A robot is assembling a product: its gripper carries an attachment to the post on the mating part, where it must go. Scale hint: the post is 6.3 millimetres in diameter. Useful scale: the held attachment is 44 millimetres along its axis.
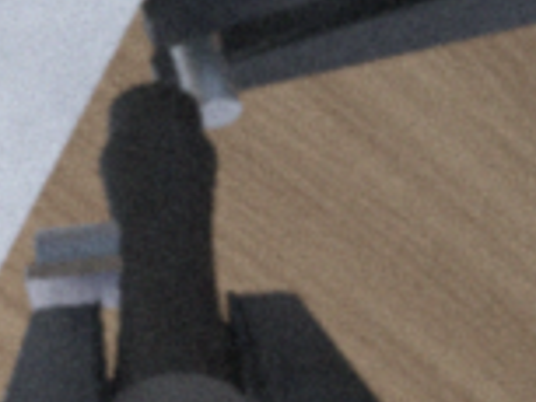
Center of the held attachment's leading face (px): (154, 116)
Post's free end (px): (217, 113)
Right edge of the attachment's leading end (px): (201, 106)
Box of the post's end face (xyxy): [193, 98, 241, 127]
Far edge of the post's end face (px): (221, 126)
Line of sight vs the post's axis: 58 deg
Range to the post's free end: 17.7 cm
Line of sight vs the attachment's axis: 42 deg
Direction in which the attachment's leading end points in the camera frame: [0.01, -0.57, 0.82]
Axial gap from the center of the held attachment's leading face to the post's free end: 1.9 mm
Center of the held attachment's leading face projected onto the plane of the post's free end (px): (150, 103)
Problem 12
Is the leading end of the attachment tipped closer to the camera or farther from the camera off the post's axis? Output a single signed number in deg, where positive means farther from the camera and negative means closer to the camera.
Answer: 17
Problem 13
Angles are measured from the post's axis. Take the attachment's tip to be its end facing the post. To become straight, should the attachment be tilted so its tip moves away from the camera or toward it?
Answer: It should be tilted so its tip moves toward the camera.
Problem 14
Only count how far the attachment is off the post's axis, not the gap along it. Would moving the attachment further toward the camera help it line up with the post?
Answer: No
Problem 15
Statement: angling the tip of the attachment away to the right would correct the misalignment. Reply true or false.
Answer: false
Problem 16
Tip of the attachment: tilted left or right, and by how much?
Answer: Right by 7°
